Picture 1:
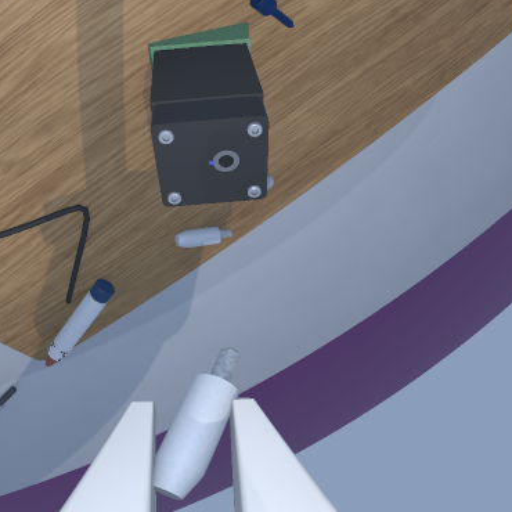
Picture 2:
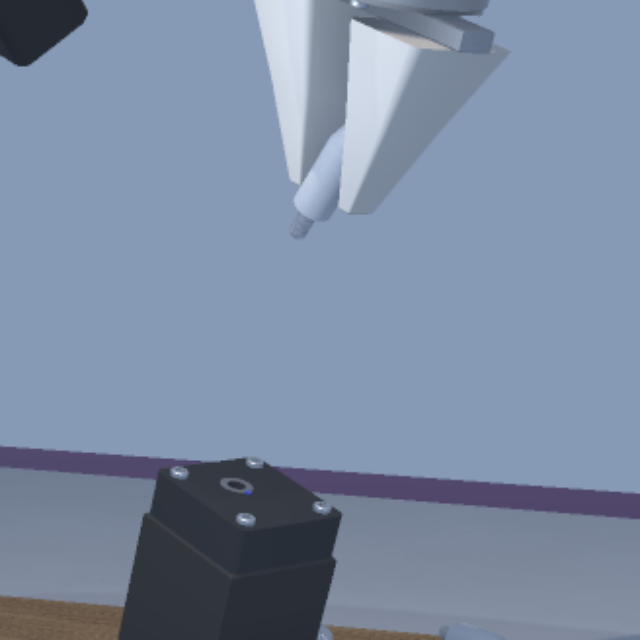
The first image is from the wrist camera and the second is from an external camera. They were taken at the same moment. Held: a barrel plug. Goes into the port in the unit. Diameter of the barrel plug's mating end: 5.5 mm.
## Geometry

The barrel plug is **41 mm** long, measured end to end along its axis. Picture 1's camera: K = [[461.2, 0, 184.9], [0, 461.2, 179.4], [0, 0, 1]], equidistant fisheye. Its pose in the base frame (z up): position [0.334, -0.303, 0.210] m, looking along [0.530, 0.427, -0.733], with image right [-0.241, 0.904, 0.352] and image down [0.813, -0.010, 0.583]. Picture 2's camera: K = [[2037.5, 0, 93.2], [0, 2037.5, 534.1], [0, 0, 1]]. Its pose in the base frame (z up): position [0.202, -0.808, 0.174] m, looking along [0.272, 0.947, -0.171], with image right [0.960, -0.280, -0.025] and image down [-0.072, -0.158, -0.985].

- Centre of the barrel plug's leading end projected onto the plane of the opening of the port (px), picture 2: (236, 494)
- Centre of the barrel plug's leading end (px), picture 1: (231, 351)
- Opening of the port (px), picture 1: (226, 161)
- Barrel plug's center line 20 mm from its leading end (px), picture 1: (202, 417)
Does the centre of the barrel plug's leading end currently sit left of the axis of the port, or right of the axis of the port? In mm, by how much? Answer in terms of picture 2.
Right, 0.7 mm
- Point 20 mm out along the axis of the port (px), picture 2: (249, 427)
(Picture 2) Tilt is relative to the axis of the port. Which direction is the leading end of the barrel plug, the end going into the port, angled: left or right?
left
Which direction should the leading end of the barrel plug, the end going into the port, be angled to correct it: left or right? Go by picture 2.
right
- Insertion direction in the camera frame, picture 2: [-0.17, 0.89, 0.42]
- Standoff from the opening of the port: 85.3 mm
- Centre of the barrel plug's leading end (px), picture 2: (295, 234)
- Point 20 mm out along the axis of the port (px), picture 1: (231, 195)
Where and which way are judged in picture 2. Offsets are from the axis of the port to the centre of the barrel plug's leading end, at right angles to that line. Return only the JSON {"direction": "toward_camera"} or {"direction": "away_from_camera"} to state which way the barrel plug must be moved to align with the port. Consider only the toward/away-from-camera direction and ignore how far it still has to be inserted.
{"direction": "away_from_camera"}
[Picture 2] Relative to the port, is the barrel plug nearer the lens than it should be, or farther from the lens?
Nearer
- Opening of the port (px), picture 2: (236, 485)
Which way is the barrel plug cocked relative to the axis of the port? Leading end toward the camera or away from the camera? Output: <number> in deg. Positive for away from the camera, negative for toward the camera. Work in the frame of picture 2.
19
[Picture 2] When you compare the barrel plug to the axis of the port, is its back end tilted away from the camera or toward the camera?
Toward
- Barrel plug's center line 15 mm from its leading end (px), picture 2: (318, 197)
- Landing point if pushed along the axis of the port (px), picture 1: (210, 153)
